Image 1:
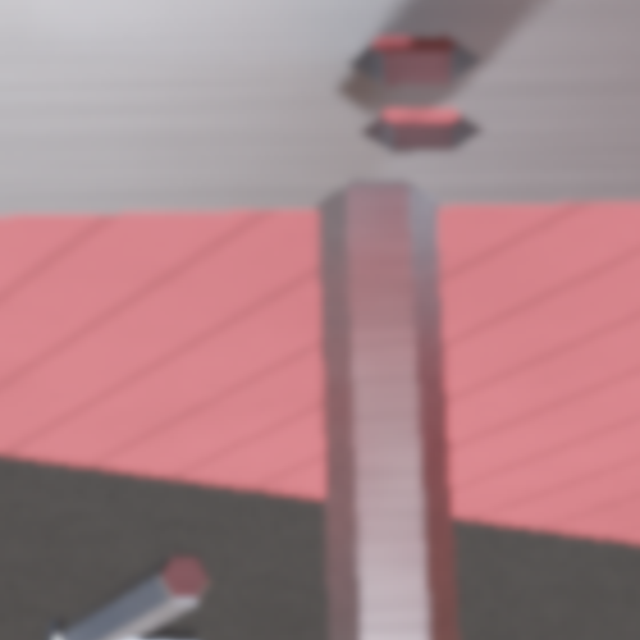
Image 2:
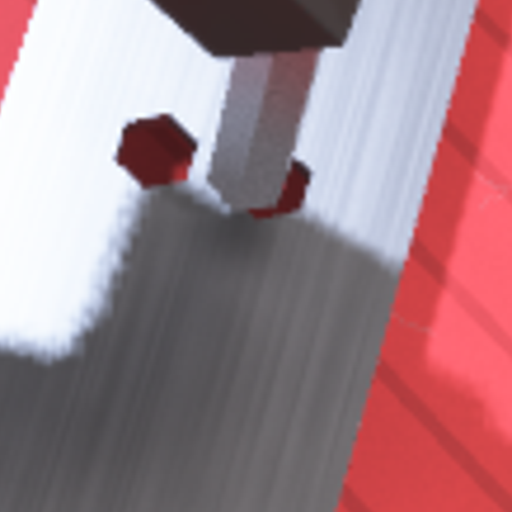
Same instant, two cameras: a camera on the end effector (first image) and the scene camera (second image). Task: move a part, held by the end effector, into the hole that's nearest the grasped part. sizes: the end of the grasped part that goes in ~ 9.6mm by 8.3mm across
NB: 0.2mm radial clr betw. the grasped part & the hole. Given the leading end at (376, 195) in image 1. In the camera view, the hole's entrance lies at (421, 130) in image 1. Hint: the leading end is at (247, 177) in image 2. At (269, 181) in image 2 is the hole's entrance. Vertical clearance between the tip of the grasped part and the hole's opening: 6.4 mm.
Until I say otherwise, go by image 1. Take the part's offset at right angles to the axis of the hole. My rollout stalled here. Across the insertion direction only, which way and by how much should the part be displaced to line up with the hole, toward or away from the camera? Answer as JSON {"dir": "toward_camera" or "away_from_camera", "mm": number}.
{"dir": "away_from_camera", "mm": 1.9}

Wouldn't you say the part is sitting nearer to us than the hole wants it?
Yes
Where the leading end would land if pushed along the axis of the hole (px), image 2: (243, 203)

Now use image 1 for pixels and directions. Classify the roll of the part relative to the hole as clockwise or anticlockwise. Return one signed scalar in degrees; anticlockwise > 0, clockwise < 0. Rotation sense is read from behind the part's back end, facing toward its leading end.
-3
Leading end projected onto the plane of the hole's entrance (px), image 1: (376, 121)
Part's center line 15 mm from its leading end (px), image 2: (263, 112)
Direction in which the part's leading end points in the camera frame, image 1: [-0.04, -0.95, 0.31]
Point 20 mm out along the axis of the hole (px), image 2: (282, 97)

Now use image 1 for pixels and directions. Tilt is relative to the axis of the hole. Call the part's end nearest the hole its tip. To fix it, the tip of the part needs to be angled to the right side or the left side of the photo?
It needs to be angled to the right side.

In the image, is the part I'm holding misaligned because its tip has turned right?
No
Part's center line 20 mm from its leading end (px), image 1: (386, 442)
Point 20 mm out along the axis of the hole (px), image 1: (423, 367)

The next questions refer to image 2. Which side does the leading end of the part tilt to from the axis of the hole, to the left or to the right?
Left

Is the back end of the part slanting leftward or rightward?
It slants rightward.

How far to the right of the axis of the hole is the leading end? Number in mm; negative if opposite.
-2.5

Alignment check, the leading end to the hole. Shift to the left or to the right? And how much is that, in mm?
2.5 mm right
